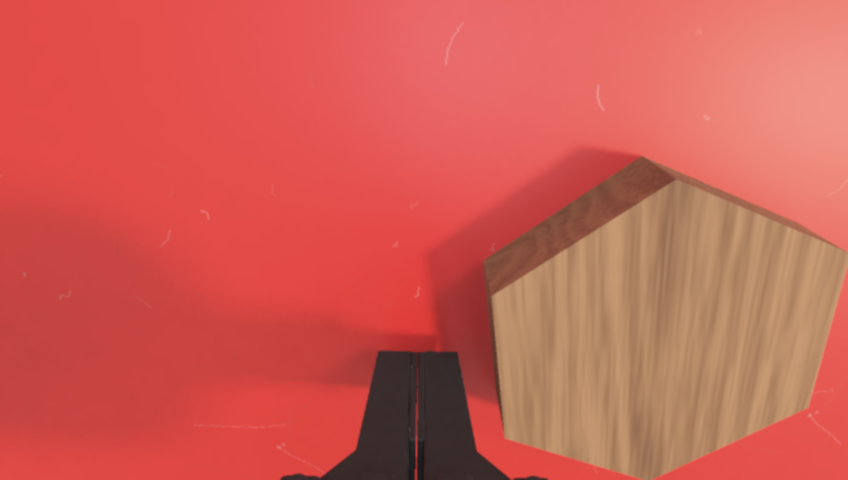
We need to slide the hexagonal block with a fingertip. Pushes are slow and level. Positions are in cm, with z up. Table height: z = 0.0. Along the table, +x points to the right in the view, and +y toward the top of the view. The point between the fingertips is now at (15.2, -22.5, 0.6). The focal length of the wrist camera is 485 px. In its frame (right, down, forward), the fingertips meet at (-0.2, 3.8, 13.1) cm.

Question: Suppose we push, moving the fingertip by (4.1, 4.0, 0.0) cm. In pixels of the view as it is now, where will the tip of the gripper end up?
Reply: (591, 244)

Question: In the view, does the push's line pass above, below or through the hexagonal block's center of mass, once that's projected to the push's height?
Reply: Above it

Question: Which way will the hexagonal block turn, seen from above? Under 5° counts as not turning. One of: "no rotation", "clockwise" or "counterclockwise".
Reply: clockwise
